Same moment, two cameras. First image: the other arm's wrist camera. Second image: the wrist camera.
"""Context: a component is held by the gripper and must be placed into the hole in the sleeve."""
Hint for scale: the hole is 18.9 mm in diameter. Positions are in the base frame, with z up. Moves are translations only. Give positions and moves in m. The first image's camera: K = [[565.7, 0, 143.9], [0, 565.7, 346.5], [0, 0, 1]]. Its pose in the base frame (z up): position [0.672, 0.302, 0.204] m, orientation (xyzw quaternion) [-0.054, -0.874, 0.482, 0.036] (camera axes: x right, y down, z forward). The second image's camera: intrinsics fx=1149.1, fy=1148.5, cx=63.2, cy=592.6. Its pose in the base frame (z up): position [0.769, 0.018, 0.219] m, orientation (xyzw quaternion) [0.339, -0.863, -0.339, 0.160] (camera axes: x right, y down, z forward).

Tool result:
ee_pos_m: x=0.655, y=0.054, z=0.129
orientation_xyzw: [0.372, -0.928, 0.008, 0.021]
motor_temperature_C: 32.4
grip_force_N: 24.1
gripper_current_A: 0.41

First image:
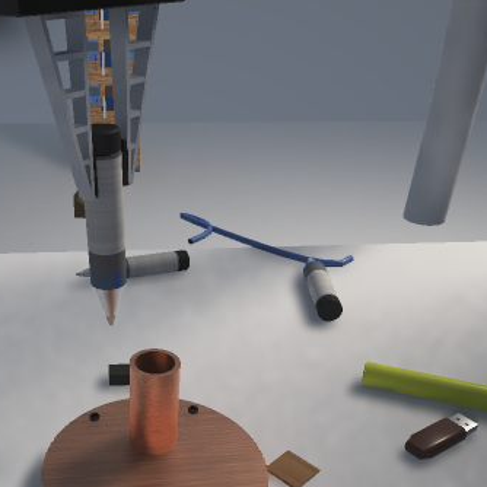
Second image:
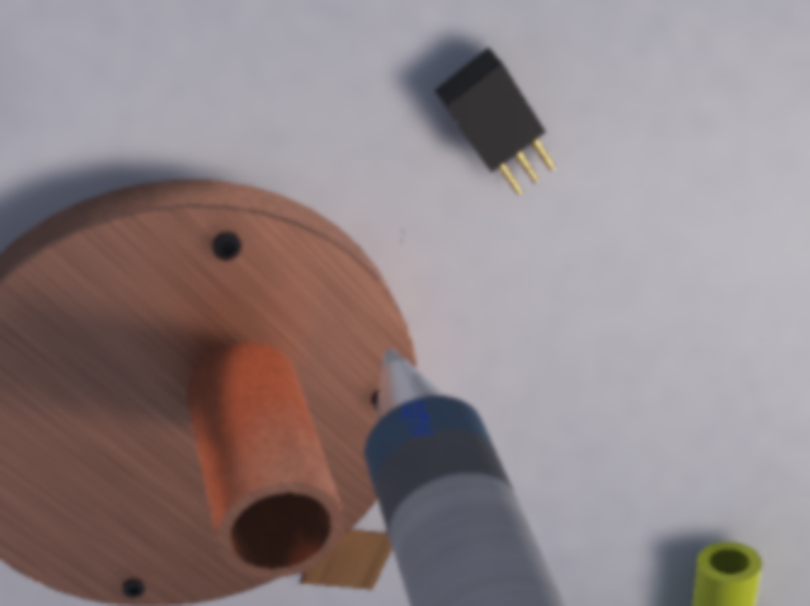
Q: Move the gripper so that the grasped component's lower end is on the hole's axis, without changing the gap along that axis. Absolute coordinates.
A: x=0.638, y=0.090, z=0.129
